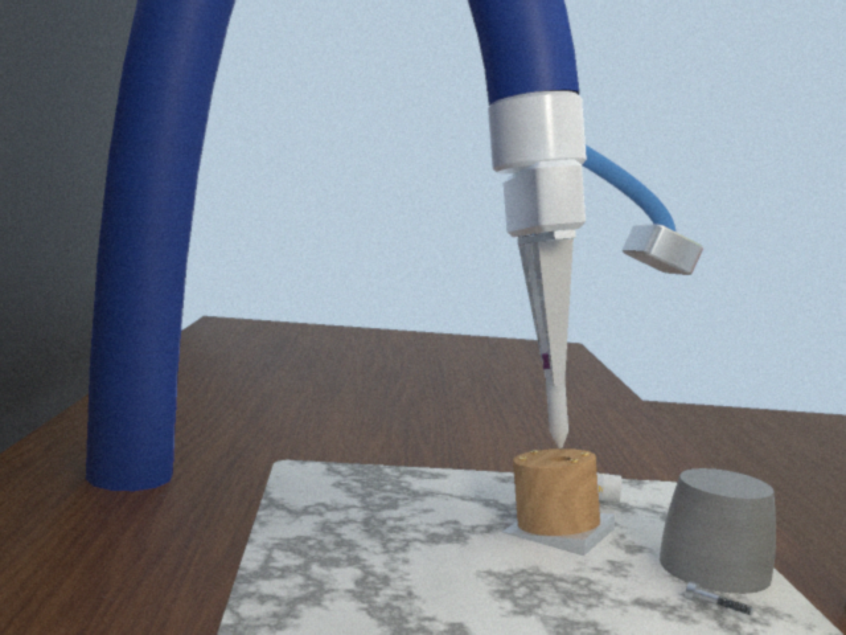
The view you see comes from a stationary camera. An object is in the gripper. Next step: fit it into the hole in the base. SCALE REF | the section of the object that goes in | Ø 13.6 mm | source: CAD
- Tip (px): (560, 447)
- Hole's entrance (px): (560, 459)
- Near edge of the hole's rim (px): (561, 461)
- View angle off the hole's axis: 77.3°
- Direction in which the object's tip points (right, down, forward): [0.08, 1.00, 0.05]
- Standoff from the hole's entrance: 8.4 mm
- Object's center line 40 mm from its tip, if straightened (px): (556, 393)
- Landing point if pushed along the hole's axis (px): (561, 459)

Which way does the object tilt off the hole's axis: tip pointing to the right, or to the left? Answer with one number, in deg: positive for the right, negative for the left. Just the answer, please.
0.0

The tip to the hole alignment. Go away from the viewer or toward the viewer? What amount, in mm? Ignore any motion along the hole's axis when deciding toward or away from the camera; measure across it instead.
Hard to tell from this view: somewhere between 5.0 mm toward and 13.0 mm away. A closer look or another angle would help.
